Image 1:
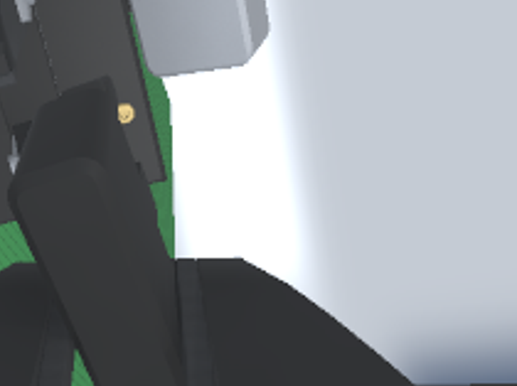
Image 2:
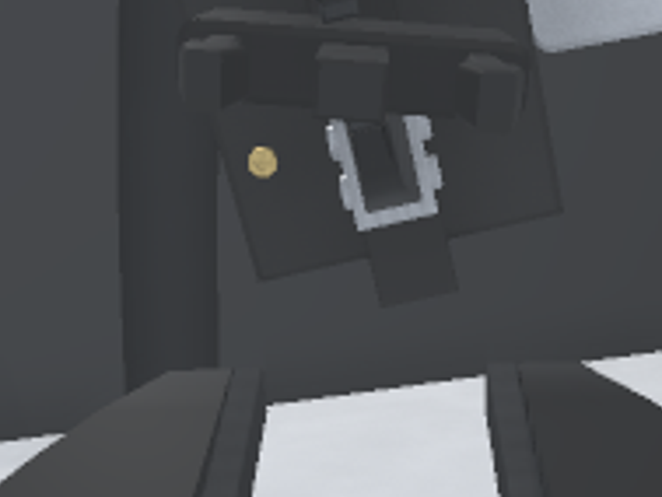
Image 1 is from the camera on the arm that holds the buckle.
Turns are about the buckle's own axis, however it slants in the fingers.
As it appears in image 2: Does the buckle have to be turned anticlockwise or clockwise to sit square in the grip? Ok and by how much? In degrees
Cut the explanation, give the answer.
17.3 deg anticlockwise
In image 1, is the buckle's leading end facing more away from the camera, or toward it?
away
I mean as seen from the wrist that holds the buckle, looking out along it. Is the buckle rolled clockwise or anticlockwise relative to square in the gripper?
anticlockwise
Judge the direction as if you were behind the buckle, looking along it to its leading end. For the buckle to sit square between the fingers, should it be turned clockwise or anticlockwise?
clockwise
